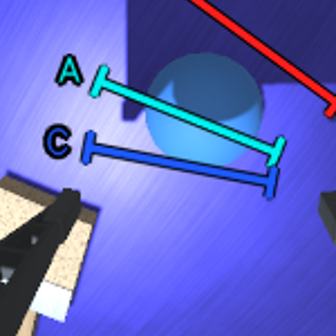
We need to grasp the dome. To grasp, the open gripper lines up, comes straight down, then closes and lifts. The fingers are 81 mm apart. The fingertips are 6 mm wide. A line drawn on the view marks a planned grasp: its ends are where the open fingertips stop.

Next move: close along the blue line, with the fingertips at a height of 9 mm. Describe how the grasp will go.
A finger catches its edge, and pushes it aside.
